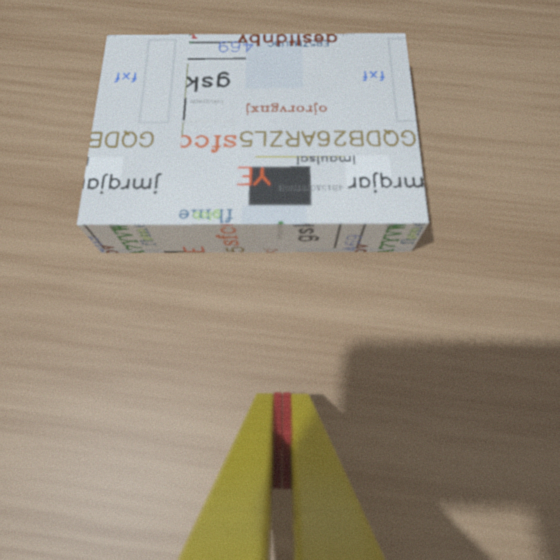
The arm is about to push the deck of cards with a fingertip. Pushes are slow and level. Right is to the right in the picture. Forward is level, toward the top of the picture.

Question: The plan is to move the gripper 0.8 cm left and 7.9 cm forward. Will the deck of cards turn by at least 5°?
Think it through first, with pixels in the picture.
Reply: The push goes from (282, 418) to (252, 126).
In the picture, it goes mostly up.
The center of mass is at (256, 141).
The push's line passes through the center of mass.
Pushing up, through the center of mass, slides it with almost no turn.
Answer: No.
